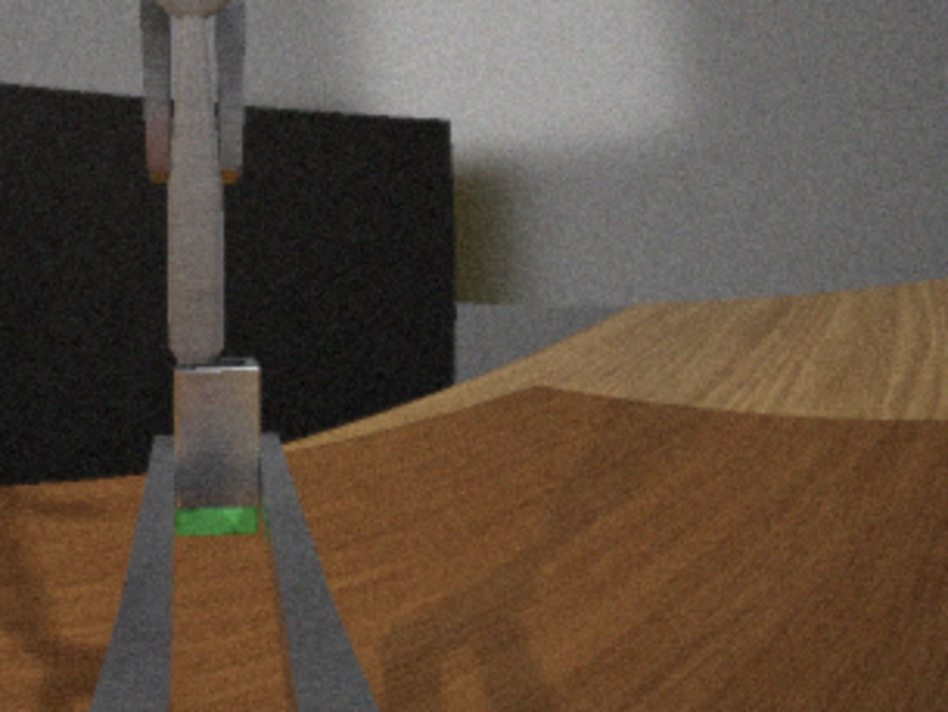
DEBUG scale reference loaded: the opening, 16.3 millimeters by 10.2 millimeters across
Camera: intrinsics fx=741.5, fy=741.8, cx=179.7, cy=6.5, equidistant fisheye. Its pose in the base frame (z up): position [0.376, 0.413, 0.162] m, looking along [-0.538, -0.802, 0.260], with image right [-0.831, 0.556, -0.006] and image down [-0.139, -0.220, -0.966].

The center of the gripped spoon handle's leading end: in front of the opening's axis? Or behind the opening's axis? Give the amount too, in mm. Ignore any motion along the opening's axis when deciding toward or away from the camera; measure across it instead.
Unclear from this view: probably between 4 mm in front and 12 mm behind. A closer look or another angle would help.
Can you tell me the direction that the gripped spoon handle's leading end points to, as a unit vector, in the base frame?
[0.01, 0.01, -1.00]
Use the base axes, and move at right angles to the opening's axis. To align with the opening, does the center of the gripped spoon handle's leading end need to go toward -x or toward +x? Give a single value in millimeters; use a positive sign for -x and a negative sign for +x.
4
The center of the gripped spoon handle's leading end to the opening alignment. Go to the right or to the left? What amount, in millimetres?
5 mm right
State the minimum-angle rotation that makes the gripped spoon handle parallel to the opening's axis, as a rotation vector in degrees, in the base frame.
[0, 0, 0]
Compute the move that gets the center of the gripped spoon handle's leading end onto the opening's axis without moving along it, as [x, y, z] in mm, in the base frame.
[-3.5, 3.1, 0.0]
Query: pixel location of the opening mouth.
[216, 363]
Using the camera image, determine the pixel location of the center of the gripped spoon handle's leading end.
[196, 362]
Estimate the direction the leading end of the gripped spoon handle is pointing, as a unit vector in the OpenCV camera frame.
[0.01, 0.96, -0.27]
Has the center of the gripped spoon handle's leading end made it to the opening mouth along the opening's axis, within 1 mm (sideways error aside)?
yes
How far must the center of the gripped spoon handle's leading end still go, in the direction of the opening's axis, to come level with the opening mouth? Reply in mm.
0 mm
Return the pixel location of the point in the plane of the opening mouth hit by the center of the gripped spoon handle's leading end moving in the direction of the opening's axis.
[196, 363]
